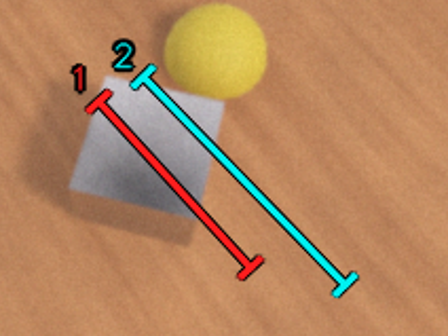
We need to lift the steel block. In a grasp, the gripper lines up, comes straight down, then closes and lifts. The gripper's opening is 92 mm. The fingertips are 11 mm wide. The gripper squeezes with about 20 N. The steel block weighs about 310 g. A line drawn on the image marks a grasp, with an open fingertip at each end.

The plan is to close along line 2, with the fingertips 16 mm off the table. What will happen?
It slips out as the fingers close.
